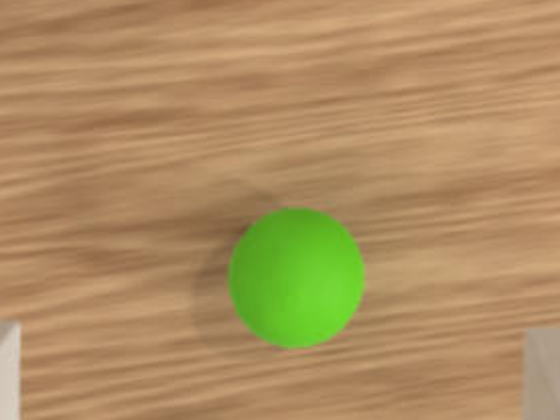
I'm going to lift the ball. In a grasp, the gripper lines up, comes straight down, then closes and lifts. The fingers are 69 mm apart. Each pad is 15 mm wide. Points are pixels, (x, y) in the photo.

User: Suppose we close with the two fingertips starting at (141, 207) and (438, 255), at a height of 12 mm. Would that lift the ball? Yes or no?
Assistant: Yes
